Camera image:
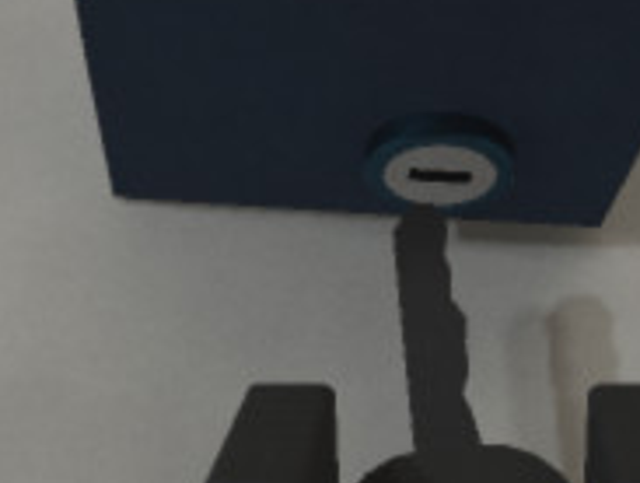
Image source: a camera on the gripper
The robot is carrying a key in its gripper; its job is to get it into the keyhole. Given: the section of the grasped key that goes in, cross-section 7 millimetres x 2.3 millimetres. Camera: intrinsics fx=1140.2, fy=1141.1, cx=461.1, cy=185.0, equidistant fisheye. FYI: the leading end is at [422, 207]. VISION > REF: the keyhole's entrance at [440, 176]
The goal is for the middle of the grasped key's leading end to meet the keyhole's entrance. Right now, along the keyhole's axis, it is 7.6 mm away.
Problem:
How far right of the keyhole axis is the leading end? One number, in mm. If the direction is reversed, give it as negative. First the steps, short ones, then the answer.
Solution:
Leading end at [422, 207], keyhole at [440, 176]
Gap along the axis ≈ 7.6 mm
Pushed straight in, it lands at [422, 148]
Its miss has a component of 17.0 px left
Scale that way ≈ 8.83 px/mm
Offset = 17.0 / 8.83 = 1.9 mm
So: -1.9
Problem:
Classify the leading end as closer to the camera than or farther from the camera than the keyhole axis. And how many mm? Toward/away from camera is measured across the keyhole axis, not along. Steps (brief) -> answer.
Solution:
Leading end at [422, 207], keyhole at [440, 176]
Gap along the axis ≈ 7.6 mm
Pushed straight in, it lands at [422, 148]
Its miss has a component of 27.8 px closer to the camera
Scale that way ≈ 4.68 px/mm
Offset = 27.8 / 4.68 = 5.9 mm
So: 5.9 mm closer
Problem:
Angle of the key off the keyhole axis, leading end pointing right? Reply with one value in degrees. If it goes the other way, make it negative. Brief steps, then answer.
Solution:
Leading end at [422, 207]
30 mm back along its center line: [453, 481]
If it were straight, that would be at [423, 478]
The difference has a component of 29.6 px right
At about 10.3 px/mm, that's 29.6 / 10.3 = 2.9 mm
Its tail end leans asin(2.9 / 30) = 6° that way, so its leading end points left
So: -6
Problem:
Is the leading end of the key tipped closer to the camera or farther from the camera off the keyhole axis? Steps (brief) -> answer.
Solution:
Leading end at [422, 207]
30 mm back along its center line: [453, 481]
If it were straight, that would be at [423, 478]
The difference has a component of 5.2 px farther from the camera
At about 2.82 px/mm, that's 5.2 / 2.82 = 1.8 mm
Its tail end leans asin(1.8 / 30) = 3° that way, so its leading end points closer to the camera
So: closer
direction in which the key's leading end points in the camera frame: [-0.11, -0.88, 0.45]
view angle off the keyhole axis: 59°
